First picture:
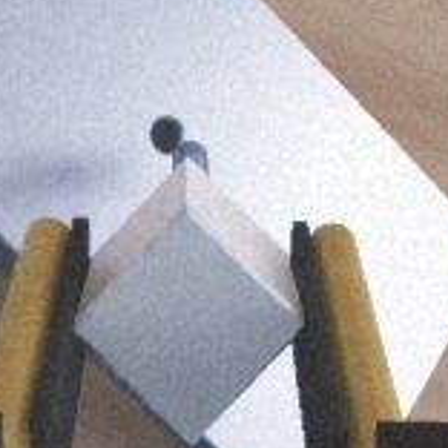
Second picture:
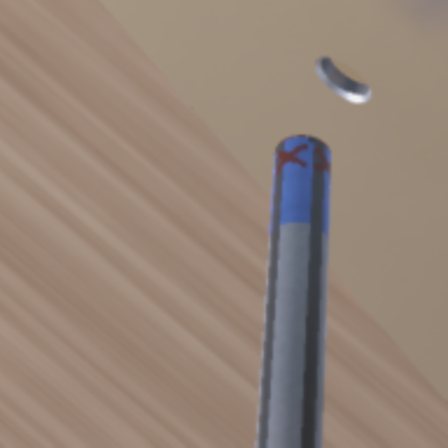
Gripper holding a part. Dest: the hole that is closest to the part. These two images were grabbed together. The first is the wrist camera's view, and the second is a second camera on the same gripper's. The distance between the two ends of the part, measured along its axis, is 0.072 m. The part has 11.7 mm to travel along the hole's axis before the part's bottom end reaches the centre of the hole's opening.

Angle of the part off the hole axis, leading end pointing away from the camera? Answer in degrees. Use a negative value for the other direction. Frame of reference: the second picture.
+23
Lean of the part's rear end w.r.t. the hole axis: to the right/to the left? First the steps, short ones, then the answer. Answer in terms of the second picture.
Leading end at [303, 154]
30 mm back along its center line: [290, 421]
If it were straight, that would be at [126, 409]
The difference has a component of 138.5 px to the right
At about 11.86 px/mm, that's 138.5 / 11.86 = 11.7 mm
Its rear end leans asin(11.7 / 30) = 23° that way, so its leading end points to the left
Answer: right
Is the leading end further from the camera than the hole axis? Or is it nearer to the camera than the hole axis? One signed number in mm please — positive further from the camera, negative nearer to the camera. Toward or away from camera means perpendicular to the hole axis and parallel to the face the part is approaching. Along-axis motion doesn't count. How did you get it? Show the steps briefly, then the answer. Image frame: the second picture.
The second picture: leading end at [303, 154], hole at [342, 79]
The first picture: leading end at [190, 158], hole at [167, 135]
Let g be the gap along the axis, d the offset away from the second picture's camera, and s the offset to the right in the second picture
s ≈ 1.1 mm
In the second picture it looks 8.1 mm out along the axis: 0.89 g + 0.45 d = 8.1
In the first picture it looks 4.2 mm across the axis (down is positive): -0.91 d - 0.4 s = 4.2
Solving: g = 11.7 mm, d = -5.1 mm
Answer: -5.1
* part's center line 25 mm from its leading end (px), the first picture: [190, 198]
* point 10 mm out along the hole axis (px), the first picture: [196, 128]
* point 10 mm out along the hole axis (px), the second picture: [291, 153]
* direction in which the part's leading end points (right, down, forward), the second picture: [0.10, -0.57, 0.81]
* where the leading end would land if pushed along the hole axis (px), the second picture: [364, 67]
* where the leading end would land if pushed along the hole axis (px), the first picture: [157, 164]
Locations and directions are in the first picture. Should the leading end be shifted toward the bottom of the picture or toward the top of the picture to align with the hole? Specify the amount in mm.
up, 4.2 mm
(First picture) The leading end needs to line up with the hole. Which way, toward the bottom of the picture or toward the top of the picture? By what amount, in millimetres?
up, 4.2 mm
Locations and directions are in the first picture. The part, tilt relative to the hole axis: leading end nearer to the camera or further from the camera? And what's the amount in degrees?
further, 30°
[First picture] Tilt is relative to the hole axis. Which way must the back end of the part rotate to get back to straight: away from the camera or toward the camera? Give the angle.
Away from the camera, 30°
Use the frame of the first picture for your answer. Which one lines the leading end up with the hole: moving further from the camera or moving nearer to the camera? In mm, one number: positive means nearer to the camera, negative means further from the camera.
-2.9
